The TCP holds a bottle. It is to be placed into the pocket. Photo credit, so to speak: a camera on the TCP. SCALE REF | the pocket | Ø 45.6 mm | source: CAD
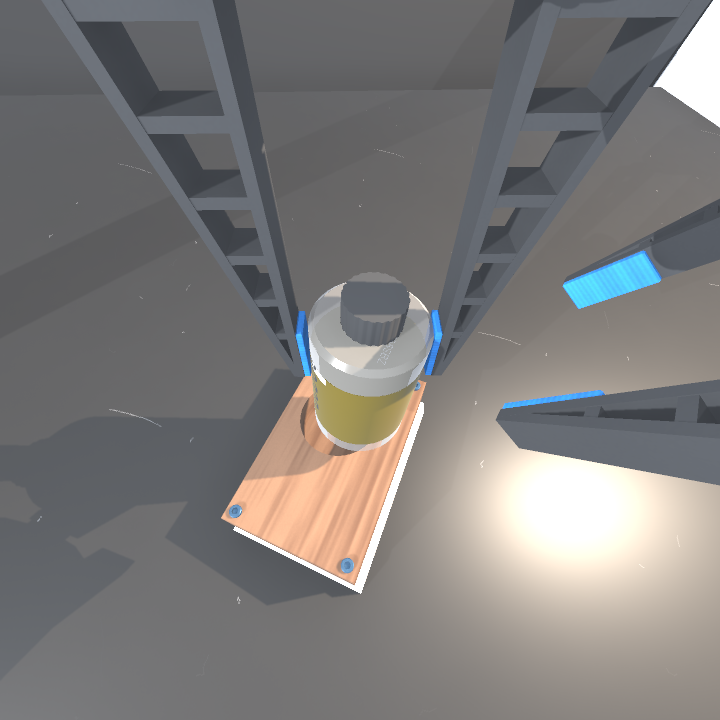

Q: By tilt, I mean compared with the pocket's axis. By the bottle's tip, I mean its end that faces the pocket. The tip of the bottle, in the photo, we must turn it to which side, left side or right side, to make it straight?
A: right
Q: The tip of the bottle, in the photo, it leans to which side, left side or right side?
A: left
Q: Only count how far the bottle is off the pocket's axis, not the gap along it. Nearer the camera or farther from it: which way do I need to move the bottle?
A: Farther from it.
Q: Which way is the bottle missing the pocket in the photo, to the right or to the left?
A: It's missing it to the right.
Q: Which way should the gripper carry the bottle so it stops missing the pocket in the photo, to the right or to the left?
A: It should carry it to the left.
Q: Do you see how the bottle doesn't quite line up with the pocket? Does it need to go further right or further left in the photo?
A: It needs to go further left.
